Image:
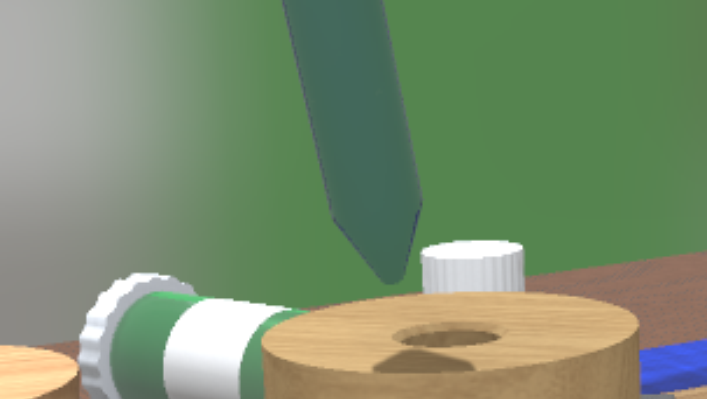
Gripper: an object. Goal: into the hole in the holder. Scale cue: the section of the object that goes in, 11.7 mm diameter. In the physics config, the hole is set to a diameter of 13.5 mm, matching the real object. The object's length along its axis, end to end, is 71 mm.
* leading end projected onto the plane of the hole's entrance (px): [396, 344]
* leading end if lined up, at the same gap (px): [447, 269]
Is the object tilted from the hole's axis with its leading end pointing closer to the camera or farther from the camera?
farther
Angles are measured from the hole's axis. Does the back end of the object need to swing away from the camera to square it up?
Yes
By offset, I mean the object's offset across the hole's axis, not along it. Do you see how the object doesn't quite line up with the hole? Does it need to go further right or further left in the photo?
It needs to go further right.
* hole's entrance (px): [450, 334]
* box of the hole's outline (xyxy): [399, 323, 502, 345]
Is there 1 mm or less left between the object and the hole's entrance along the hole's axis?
no
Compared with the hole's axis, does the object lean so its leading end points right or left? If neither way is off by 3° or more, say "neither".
right
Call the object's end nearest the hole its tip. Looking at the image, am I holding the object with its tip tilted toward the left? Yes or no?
No
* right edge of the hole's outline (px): [502, 331]
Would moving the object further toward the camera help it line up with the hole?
No
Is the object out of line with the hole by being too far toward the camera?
Yes
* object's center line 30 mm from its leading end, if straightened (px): [379, 41]
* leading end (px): [392, 278]
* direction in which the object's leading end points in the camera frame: [0.18, 0.85, 0.50]
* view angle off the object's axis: 61°
